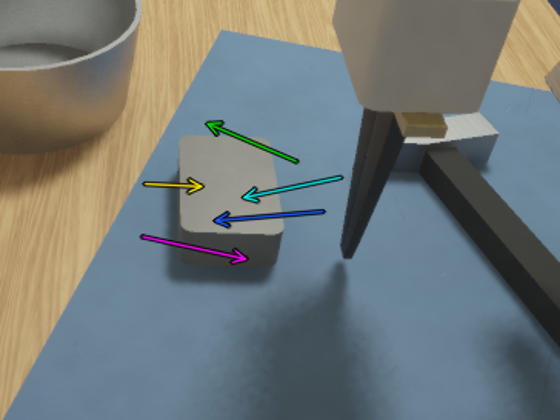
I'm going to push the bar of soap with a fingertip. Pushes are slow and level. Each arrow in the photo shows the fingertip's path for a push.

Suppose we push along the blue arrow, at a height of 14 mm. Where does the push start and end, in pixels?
From [323, 211] to [215, 220]

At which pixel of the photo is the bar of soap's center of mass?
[226, 197]

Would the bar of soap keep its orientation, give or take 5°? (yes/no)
no
